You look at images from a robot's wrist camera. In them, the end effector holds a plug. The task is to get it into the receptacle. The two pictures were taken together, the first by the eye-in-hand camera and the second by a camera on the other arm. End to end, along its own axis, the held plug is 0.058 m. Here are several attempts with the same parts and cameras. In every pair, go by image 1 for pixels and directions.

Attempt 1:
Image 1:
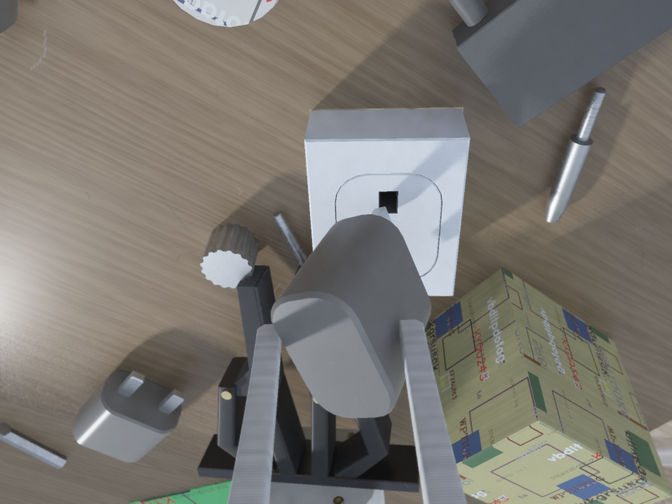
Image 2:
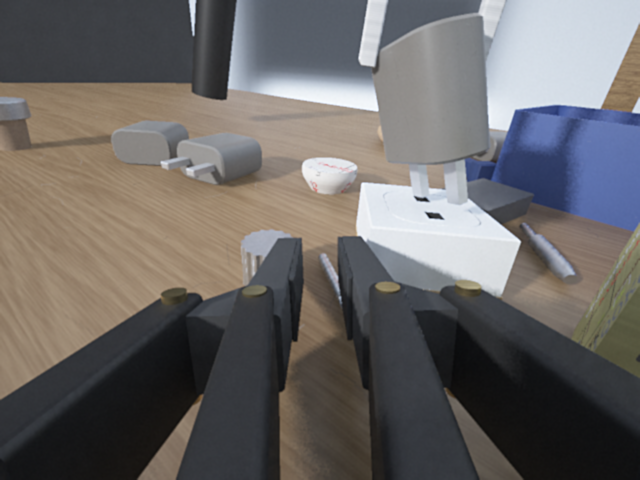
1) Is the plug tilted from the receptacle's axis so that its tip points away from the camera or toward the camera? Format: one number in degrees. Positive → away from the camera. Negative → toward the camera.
4

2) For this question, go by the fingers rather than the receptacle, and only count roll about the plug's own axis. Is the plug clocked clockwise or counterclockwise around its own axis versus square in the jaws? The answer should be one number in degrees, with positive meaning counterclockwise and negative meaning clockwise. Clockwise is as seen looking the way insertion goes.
24

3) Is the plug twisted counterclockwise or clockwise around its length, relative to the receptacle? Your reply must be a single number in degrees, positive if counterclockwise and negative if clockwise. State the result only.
24

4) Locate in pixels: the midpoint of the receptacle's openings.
[387, 230]

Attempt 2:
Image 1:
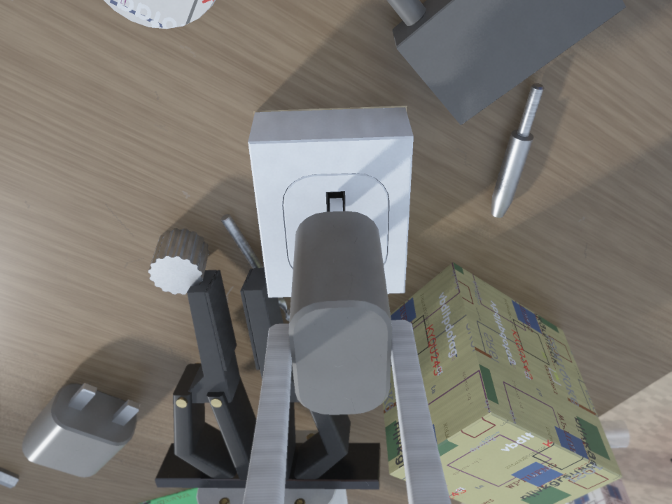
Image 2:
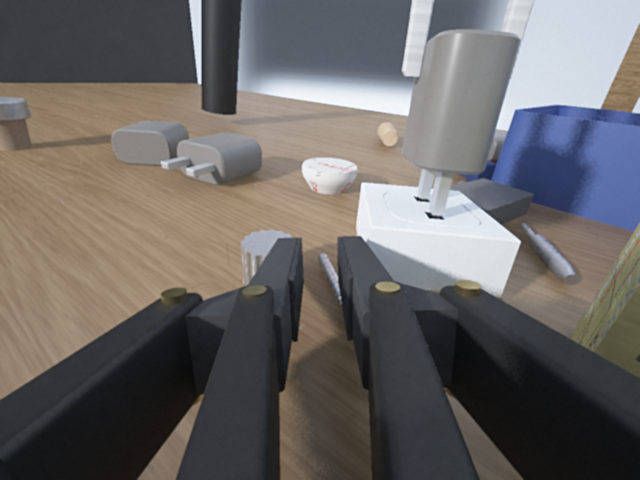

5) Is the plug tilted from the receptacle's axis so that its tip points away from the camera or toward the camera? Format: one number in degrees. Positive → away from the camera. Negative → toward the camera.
0

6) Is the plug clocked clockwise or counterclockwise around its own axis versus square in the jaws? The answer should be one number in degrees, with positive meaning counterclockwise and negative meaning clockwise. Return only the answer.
0

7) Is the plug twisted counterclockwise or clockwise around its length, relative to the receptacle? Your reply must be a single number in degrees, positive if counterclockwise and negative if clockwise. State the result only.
0

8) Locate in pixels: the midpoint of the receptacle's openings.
[336, 230]

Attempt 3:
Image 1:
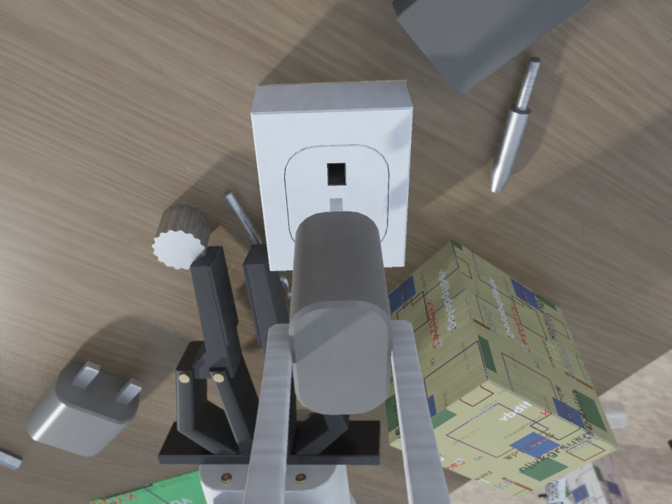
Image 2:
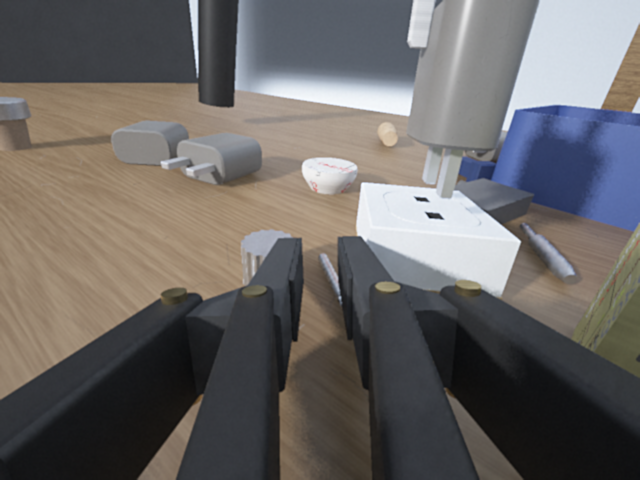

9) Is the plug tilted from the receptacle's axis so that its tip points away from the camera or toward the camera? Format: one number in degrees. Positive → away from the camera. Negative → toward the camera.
0

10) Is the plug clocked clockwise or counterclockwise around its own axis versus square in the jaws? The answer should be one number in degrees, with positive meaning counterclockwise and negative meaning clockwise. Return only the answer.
0

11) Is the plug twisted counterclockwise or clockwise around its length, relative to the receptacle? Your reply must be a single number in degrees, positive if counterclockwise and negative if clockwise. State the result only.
0

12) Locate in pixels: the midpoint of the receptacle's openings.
[337, 202]

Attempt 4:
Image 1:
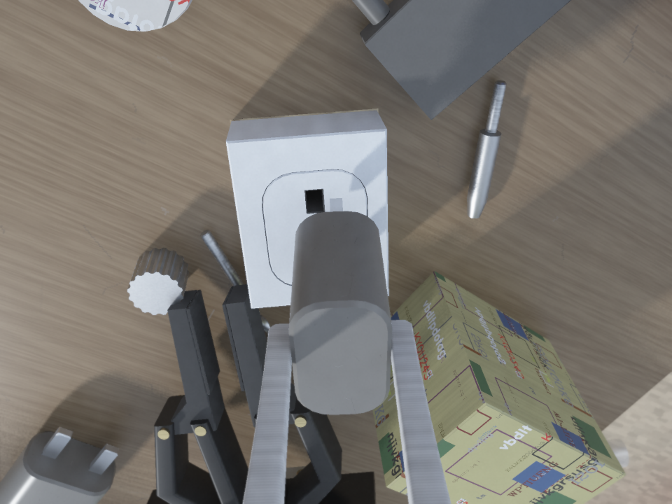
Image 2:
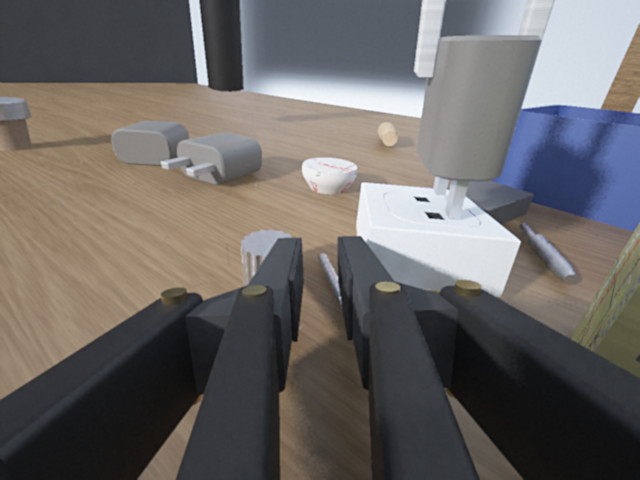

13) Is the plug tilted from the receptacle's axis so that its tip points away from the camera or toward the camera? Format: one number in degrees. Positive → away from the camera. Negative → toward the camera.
-7

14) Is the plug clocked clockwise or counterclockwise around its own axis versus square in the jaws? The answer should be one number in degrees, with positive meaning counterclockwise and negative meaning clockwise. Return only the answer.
0

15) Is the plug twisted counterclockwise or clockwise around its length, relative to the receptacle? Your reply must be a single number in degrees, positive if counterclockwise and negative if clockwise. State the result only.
-1

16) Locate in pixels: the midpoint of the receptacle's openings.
[317, 231]

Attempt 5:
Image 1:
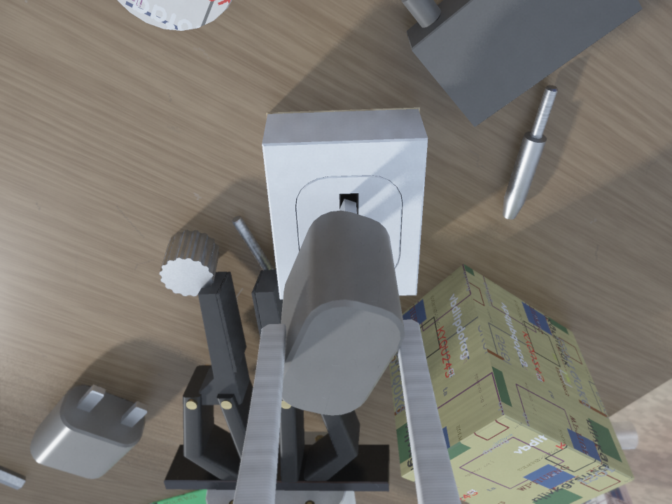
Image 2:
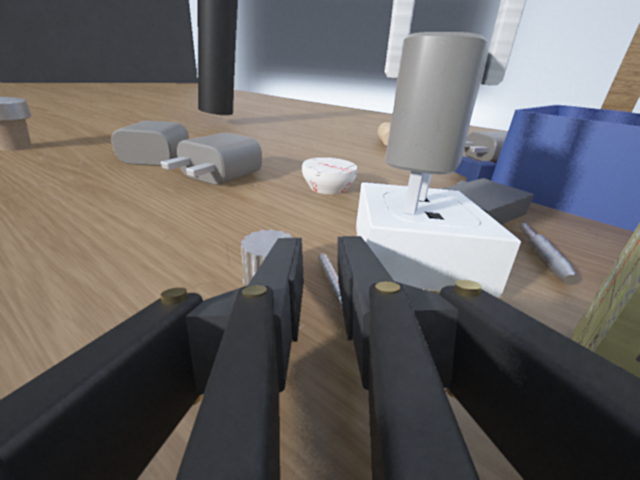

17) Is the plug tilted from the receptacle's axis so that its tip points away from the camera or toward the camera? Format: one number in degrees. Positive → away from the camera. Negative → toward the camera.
0

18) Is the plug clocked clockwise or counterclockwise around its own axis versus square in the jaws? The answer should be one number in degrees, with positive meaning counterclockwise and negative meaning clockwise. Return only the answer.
-23

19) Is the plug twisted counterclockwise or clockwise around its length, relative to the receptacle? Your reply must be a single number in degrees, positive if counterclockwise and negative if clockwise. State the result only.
-23

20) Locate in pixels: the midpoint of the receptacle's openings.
[349, 232]
